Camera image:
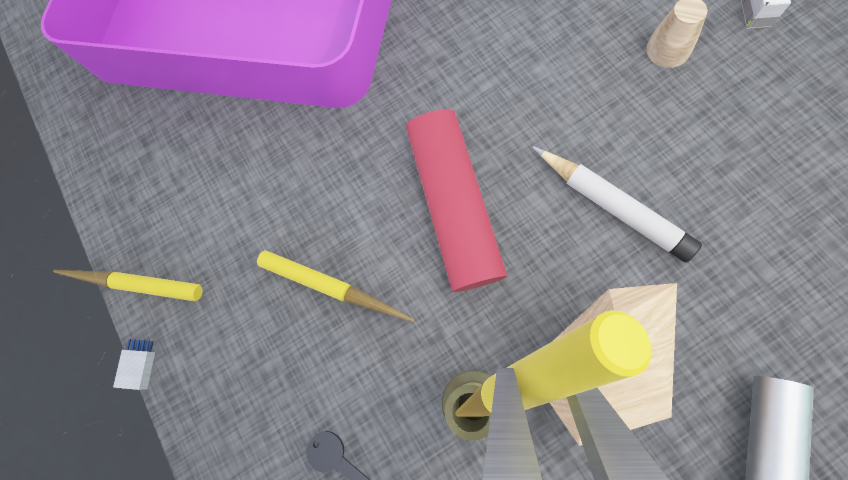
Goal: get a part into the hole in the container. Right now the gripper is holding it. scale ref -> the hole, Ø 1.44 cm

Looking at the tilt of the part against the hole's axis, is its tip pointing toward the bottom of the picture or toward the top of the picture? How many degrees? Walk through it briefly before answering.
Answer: Tip at x=458, y=413
50 mm back along its center line: x=502, y=394
If it were straight, that would be at x=448, y=427
The difference has a component of 33.1 px toward the top of the picture
At about 3.72 px/mm, that's 33.1 / 3.72 = 8.9 mm
Its tail end leans asin(8.9 / 50) = 10° that way, so its tip points toward the bottom of the picture
So: down, 10°

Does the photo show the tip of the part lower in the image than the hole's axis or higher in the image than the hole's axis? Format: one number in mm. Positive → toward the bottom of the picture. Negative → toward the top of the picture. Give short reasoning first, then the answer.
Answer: Tip at x=458, y=413, hole at x=470, y=412
Gap along the axis ≈ 4.3 mm
Pushed straight in, it lands at x=458, y=412
Its miss has a component of 0.5 px toward the bottom of the picture
Scale that way ≈ 2.74 px/mm
Offset = 0.5 / 2.74 = 0.2 mm
So: +0.2

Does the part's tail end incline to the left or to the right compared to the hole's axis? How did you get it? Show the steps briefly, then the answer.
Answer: Tip at x=458, y=413
50 mm back along its center line: x=502, y=394
If it were straight, that would be at x=448, y=427
The difference has a component of 54.2 px to the right
At about 3.52 px/mm, that's 54.2 / 3.52 = 15.4 mm
Its tail end leans asin(15.4 / 50) = 18° that way, so its tip points to the left
So: right

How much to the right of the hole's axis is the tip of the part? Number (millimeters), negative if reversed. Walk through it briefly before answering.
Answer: Tip at x=458, y=413, hole at x=470, y=412
Gap along the axis ≈ 4.3 mm
Pushed straight in, it lands at x=458, y=412
Its miss has a component of 12.1 px to the left
Scale that way ≈ 2.59 px/mm
Offset = 12.1 / 2.59 = 4.7 mm
So: -4.7

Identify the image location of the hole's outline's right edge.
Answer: x=489, y=412

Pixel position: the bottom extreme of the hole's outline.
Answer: x=471, y=432

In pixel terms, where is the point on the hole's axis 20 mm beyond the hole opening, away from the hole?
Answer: x=469, y=416
